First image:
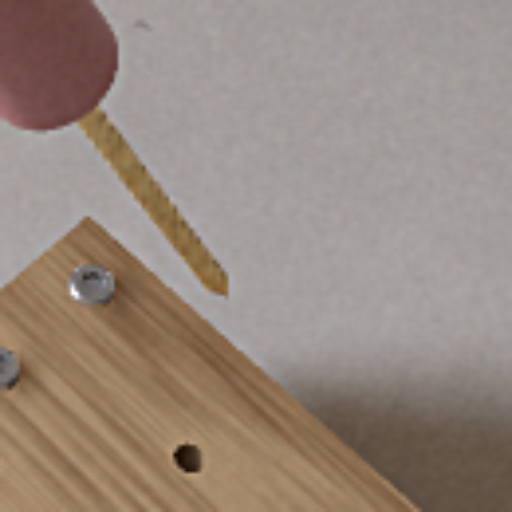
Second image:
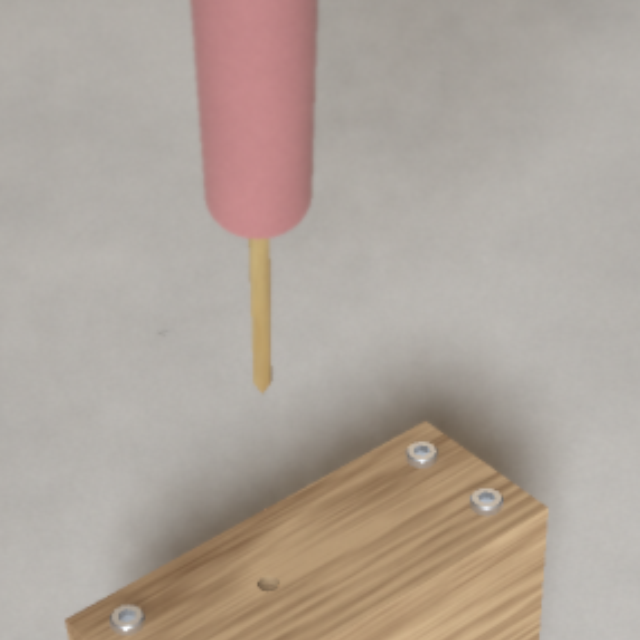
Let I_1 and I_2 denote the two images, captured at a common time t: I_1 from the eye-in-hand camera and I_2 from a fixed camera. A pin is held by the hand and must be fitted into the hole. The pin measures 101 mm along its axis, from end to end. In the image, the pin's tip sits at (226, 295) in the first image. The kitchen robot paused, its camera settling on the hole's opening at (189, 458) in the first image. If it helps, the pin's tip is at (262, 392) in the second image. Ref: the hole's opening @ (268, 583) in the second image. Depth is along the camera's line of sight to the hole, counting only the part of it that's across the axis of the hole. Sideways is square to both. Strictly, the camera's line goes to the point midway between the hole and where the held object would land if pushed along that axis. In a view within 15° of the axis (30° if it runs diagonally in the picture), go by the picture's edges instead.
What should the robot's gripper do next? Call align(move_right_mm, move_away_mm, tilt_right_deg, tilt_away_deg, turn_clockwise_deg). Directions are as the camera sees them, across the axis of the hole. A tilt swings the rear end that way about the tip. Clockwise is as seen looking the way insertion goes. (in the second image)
align(-1.0, 1.7, -1, 26, 0)

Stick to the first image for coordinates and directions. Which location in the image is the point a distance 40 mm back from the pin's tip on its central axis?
(49, 64)

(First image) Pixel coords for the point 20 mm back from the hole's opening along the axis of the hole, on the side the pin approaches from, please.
(223, 348)

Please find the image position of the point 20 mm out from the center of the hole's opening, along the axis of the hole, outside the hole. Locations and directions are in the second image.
(259, 458)

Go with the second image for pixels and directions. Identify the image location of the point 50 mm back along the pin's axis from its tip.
(256, 127)

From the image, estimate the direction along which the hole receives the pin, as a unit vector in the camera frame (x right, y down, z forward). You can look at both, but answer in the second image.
[0.06, 0.74, 0.67]

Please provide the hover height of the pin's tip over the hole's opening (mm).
31 mm

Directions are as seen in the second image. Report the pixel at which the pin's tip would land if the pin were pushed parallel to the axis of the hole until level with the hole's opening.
(277, 592)

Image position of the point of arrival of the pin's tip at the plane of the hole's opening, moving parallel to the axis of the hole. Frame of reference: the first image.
(173, 470)
